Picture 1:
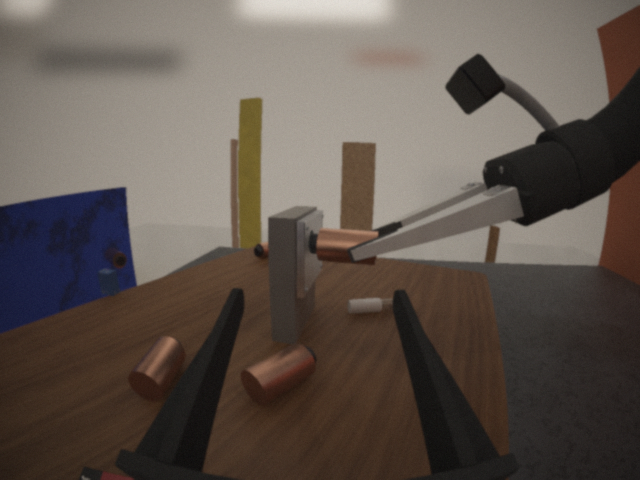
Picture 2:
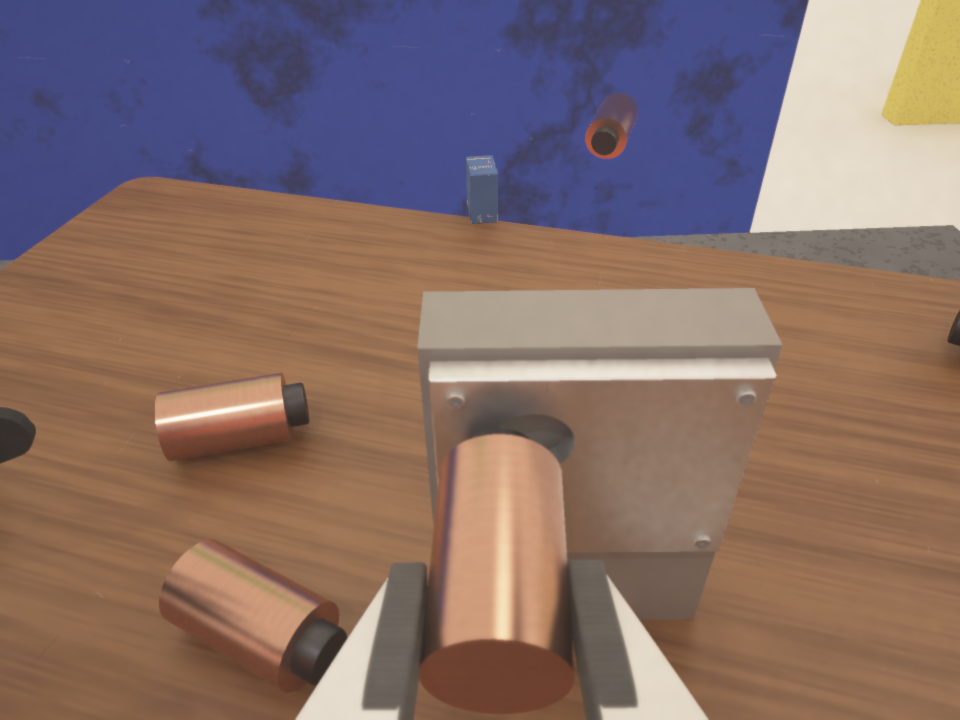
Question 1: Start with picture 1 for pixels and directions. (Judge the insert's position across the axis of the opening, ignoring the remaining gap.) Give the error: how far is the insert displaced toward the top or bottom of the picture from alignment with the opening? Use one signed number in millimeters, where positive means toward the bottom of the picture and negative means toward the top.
+2.1 mm

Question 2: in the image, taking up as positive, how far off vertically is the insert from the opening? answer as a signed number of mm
-2.1 mm

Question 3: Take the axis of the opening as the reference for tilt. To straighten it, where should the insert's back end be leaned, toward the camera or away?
It should be leaned away from the camera.

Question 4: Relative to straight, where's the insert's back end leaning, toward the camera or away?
It's leaning toward the camera.

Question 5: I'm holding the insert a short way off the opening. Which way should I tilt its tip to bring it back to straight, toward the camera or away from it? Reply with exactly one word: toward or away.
toward

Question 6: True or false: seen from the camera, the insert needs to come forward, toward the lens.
False

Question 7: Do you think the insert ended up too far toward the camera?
Yes
